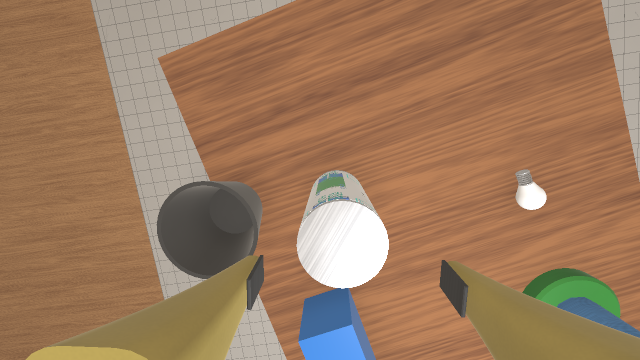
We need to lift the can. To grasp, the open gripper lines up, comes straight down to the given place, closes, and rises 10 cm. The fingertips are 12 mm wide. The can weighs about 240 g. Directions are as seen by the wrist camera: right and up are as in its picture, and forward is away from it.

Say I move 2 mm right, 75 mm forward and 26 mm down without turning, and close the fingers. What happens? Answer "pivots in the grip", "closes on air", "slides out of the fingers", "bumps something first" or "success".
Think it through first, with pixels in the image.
Open fingertips: (288, 274) and (398, 277)
Their height above the table: 114 mm
Way in: clear.
The fingers overlap it by 20 mm from their tips.
They meet a corner or a slope.
That's too steep for friction to hold.
Answer: slides out of the fingers
